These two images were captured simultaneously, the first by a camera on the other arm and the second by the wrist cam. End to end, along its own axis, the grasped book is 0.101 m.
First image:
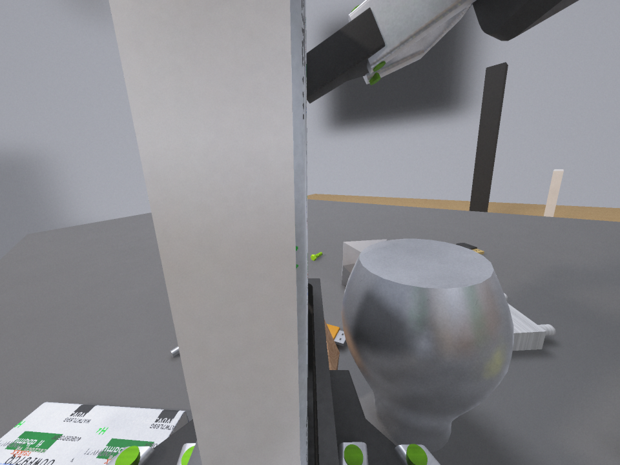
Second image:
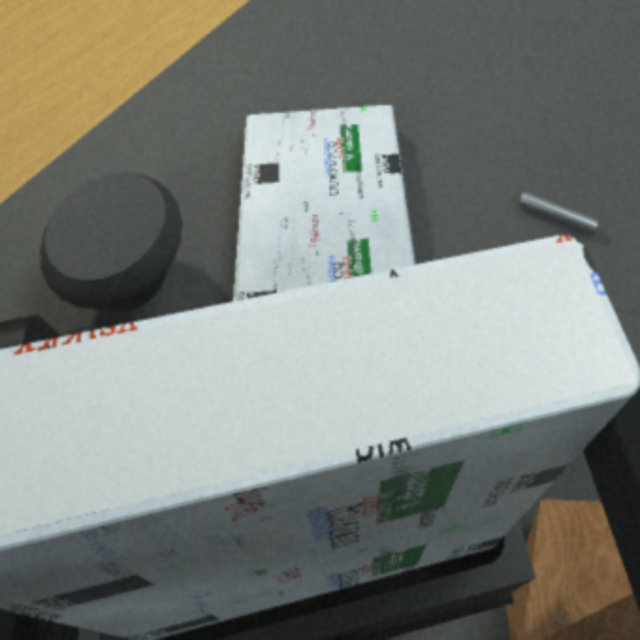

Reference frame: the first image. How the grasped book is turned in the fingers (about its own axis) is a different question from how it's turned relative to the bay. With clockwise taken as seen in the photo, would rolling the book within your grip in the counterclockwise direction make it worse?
Yes
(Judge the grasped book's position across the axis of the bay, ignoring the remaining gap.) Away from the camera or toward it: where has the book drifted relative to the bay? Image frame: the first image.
Away from it
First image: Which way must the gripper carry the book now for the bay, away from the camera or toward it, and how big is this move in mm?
Toward the camera, 1 mm.
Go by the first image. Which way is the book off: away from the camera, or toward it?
away
